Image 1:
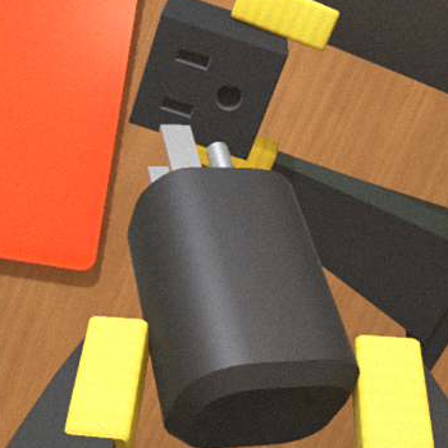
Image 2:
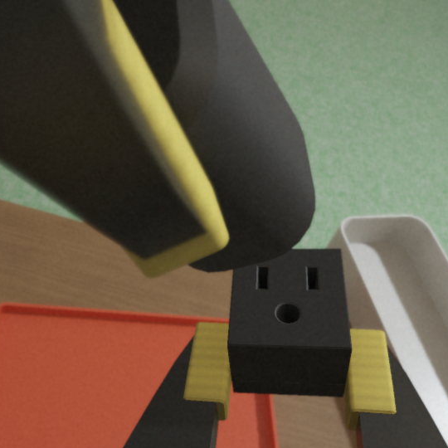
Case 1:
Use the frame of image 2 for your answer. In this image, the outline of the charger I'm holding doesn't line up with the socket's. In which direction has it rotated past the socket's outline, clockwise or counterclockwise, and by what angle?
Counterclockwise, 5°.

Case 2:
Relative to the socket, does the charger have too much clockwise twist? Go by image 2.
No.

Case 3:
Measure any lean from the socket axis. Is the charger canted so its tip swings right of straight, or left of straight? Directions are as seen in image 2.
Right

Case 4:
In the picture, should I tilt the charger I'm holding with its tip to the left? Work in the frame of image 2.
Yes

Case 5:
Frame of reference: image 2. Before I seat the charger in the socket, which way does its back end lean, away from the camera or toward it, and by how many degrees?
Toward the camera, by 24 degrees.

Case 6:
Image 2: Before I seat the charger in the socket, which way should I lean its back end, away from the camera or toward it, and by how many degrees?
Away from the camera, by 24 degrees.

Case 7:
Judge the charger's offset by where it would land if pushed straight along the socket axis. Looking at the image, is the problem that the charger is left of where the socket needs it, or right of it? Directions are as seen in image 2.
It's left of it.
